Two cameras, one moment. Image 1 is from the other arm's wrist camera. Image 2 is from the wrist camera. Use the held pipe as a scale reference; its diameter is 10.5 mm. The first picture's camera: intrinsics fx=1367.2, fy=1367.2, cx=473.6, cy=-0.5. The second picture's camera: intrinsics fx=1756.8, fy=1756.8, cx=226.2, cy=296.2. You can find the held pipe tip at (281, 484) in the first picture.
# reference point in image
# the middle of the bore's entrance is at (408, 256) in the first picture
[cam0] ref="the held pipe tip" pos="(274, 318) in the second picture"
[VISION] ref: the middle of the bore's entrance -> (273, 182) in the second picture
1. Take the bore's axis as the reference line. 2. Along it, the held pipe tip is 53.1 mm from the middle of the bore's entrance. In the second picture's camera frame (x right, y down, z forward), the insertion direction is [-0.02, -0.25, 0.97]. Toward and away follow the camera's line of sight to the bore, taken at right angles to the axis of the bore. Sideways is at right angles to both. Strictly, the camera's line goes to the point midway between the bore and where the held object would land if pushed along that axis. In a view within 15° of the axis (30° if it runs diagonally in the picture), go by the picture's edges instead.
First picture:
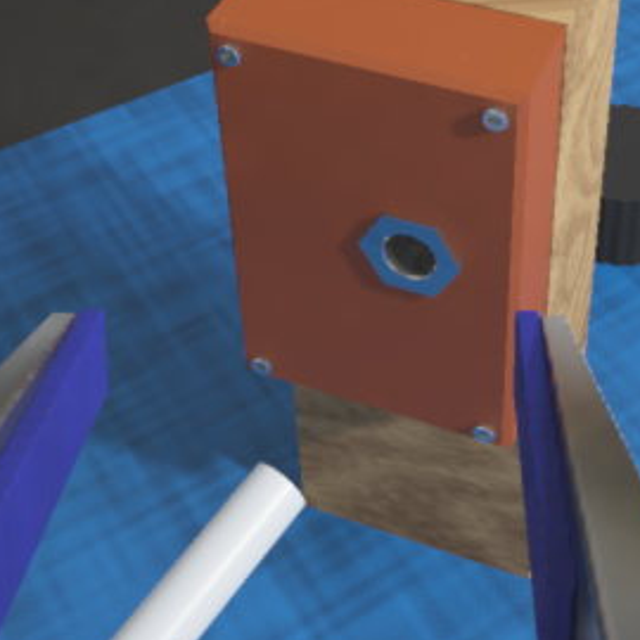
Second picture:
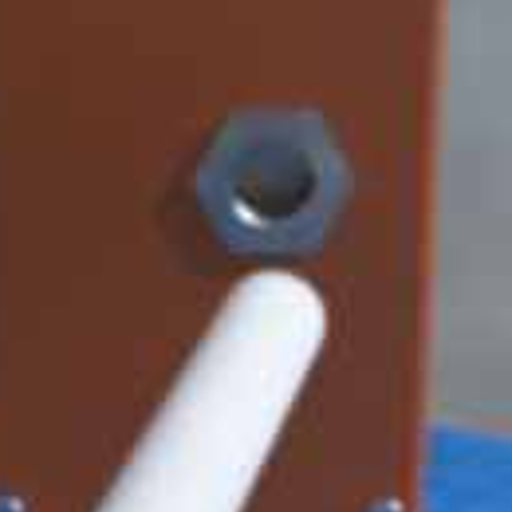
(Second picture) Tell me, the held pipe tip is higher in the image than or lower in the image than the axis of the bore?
Lower
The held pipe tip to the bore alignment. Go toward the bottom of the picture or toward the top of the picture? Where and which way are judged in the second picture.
Up
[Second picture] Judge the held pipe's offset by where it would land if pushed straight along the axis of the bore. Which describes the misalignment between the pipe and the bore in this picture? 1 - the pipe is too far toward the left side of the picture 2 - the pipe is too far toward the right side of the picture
1
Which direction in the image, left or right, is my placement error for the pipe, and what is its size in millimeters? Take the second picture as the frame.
Left, 2 mm
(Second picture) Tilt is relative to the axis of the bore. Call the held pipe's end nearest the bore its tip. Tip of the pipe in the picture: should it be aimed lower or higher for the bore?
lower
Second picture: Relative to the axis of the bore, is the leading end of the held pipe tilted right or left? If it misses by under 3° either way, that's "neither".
Right
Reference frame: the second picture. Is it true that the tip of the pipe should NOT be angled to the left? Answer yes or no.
no
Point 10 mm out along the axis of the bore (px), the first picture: (389, 292)
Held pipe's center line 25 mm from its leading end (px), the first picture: (179, 609)
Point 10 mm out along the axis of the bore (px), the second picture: (277, 196)
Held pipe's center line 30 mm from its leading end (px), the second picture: (196, 463)
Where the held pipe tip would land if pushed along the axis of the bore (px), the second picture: (255, 215)
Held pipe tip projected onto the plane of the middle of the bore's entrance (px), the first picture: (398, 270)
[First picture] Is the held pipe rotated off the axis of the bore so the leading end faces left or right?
Right
